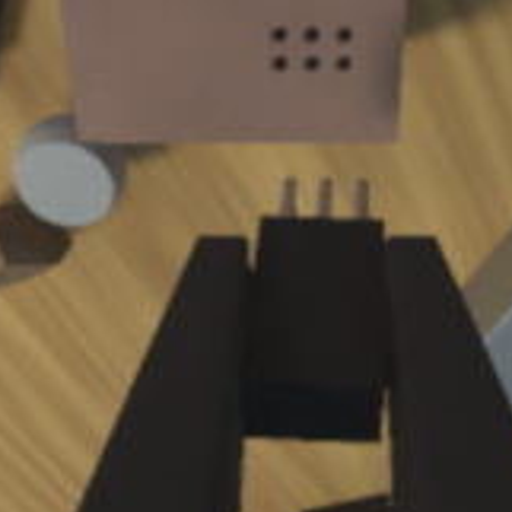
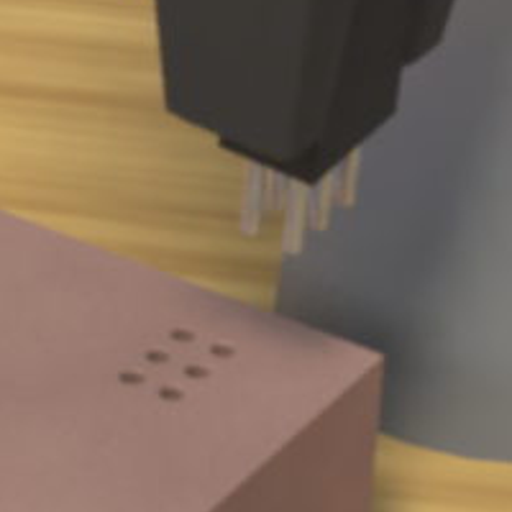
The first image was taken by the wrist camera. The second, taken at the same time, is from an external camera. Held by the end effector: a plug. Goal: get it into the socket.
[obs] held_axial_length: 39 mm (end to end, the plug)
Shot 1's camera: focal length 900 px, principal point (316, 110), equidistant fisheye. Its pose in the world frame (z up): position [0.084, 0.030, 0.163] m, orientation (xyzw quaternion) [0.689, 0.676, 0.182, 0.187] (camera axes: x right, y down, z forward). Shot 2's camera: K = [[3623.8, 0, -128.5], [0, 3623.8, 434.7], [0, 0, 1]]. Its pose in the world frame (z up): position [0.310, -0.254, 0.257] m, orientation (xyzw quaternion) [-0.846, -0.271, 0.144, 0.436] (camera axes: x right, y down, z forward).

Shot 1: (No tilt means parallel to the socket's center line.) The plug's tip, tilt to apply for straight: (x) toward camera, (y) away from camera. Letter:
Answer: y

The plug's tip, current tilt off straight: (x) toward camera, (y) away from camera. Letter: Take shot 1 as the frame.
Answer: x

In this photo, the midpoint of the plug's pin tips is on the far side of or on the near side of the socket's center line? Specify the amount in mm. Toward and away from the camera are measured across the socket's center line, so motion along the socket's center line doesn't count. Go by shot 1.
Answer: far side, 12.3 mm

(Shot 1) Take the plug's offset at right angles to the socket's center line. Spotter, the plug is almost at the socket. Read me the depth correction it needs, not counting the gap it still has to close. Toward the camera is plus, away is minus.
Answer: +12.3 mm

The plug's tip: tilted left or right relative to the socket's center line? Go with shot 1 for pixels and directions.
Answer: right

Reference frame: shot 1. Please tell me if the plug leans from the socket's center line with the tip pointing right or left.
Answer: right

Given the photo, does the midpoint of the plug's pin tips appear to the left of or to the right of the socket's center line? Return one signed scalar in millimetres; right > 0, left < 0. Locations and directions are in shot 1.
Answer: +2.0

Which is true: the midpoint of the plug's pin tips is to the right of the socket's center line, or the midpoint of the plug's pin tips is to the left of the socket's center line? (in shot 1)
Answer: right
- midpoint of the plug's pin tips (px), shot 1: (326, 196)
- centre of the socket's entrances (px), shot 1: (312, 50)
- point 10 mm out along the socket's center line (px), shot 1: (312, 80)
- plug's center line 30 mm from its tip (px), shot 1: (314, 357)
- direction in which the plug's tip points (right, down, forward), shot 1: [0.05, -0.56, 0.82]
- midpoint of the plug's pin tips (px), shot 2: (297, 215)
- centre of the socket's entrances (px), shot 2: (178, 362)
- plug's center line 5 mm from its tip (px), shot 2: (302, 175)
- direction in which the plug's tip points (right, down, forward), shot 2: [-0.02, 0.76, 0.64]
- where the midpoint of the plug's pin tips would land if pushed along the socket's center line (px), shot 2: (285, 392)
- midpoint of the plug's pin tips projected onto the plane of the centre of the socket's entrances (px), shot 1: (325, 117)

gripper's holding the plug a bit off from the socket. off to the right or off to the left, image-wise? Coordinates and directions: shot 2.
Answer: to the right

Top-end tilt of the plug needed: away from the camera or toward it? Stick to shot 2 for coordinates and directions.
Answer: The top end needs tilting 5° away from the camera.
